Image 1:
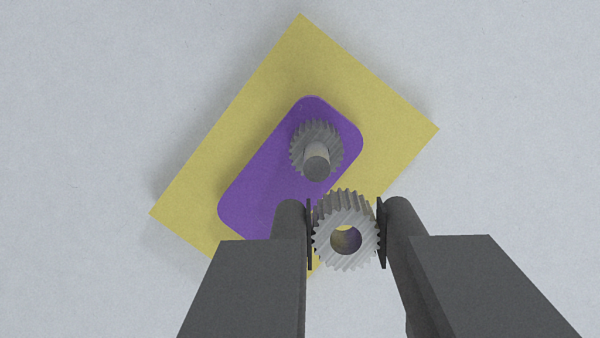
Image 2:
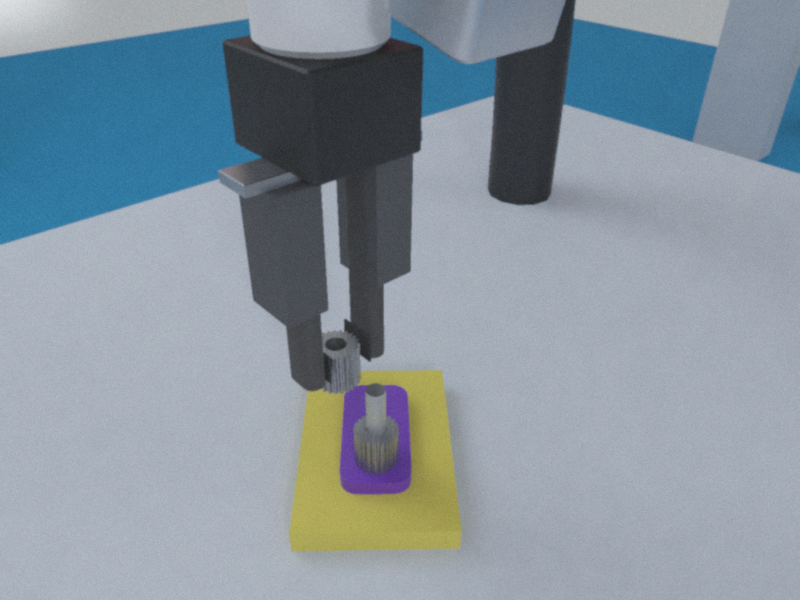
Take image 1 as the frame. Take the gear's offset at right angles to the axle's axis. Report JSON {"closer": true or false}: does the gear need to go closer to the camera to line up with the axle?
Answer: {"closer": true}
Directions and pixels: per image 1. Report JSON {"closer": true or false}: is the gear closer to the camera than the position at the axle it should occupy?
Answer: {"closer": false}
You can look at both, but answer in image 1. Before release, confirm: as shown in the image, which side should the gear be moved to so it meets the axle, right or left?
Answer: Left
